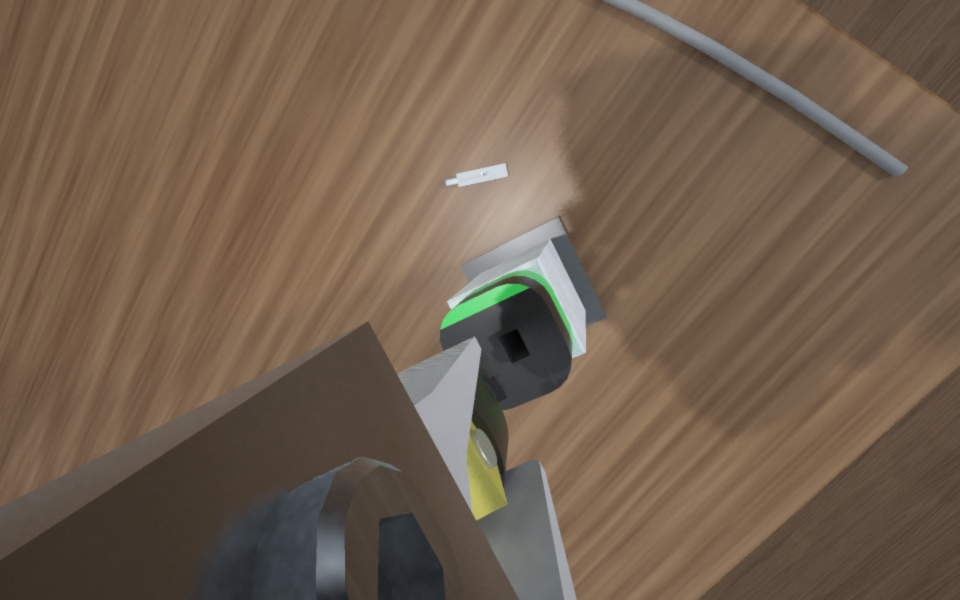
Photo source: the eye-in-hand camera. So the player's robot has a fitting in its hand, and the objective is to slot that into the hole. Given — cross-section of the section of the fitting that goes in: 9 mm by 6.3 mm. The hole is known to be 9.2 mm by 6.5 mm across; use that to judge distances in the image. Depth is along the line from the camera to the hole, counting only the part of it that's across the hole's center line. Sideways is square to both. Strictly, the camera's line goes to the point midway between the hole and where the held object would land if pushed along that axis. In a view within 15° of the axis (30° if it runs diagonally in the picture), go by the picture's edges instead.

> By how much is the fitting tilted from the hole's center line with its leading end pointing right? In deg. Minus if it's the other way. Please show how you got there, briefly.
Leading end at (481, 367)
10 mm back along its center line: (477, 379)
If it were straight, that would be at (473, 381)
The difference has a component of 2.8 px right
At about 4.0 px/mm, that's 2.8 / 4.0 = 0.7 mm
Its tail end leans asin(0.7 / 10) = 4° that way, so its leading end points left
=> -4

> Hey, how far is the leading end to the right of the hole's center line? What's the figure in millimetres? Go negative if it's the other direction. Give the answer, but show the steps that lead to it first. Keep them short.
Leading end at (481, 367), hole at (514, 346)
Gap along the axis ≈ 19.3 mm
Pushed straight in, it lands at (493, 346)
Its miss has a component of 18.9 px left
Scale that way ≈ 3.29 px/mm
Offset = 18.9 / 3.29 = 5.7 mm
=> -5.7

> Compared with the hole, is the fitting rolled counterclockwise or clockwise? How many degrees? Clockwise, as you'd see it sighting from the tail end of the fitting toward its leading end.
Counterclockwise, 4°

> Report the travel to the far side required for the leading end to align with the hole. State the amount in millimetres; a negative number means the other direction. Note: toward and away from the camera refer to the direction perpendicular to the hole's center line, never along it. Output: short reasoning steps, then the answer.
Leading end at (481, 367), hole at (514, 346)
Gap along the axis ≈ 19.3 mm
Pushed straight in, it lands at (493, 346)
Its miss has a component of 9.6 px to the far side
Scale that way ≈ 3.1 px/mm
Offset = 9.6 / 3.1 = 3.1 mm
=> -3.1

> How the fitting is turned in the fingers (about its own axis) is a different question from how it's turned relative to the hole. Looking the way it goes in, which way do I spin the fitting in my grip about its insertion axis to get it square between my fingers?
Clockwise

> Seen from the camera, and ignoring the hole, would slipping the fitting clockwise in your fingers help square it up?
Yes
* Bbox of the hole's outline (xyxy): [498, 328, 530, 363]
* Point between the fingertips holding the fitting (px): (473, 419)
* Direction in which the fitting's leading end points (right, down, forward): [0.10, -0.17, 0.98]
